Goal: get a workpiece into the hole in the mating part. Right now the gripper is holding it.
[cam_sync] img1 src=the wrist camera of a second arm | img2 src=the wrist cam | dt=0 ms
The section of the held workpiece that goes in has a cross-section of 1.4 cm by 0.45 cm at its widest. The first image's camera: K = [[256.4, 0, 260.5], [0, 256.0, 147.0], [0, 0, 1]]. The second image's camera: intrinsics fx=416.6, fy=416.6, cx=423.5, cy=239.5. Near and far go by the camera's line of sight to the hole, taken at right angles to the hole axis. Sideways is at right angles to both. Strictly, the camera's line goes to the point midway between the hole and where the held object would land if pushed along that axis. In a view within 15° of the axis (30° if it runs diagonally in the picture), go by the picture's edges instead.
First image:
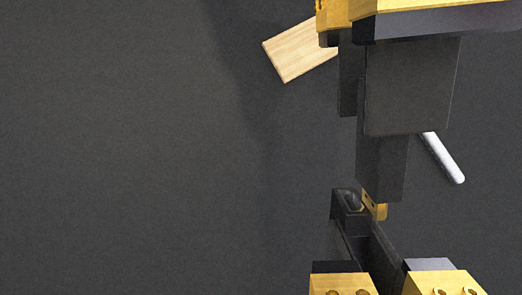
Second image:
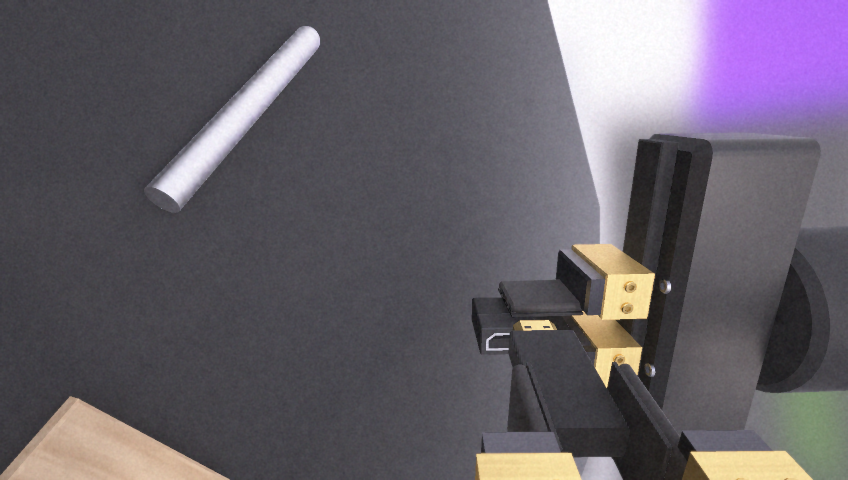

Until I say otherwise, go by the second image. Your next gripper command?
Tilt the workpiece's tail end 3 degrees right and 3 degrees towards the camera, pivoting on its tip. Move the workpiece 0.96 cm left and 0.24 cm away from the camera. Then slide it straight in.
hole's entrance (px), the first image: (351, 199)
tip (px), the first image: (374, 209)
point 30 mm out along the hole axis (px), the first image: (359, 129)
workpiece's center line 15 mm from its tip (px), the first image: (377, 174)
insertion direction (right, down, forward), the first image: [0.02, 0.93, 0.37]
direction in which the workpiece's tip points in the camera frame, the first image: [0.10, 0.93, 0.35]
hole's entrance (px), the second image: (509, 341)
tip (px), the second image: (533, 325)
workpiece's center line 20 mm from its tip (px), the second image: (550, 363)
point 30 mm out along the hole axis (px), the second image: (532, 400)
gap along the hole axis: 0.04 cm
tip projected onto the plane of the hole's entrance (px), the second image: (533, 324)
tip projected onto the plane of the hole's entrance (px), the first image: (374, 210)
